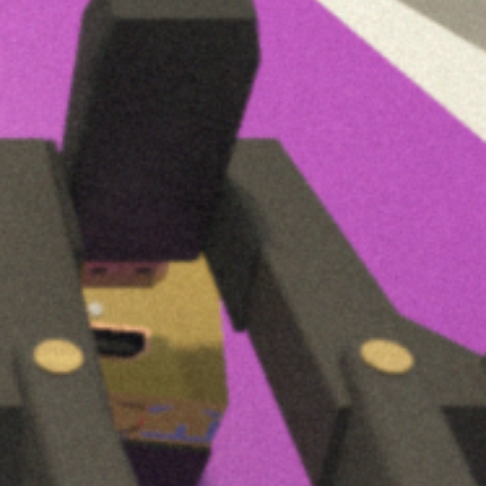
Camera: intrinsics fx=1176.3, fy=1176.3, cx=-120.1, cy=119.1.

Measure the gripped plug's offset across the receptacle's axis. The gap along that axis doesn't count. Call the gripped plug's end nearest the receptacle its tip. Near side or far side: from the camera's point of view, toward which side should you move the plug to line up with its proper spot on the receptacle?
Near side
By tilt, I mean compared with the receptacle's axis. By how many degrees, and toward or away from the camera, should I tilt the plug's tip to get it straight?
3 degrees, away from the camera.
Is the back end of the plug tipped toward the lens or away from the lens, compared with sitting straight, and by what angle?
Away from the lens, 3°
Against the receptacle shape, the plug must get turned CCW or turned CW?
CW
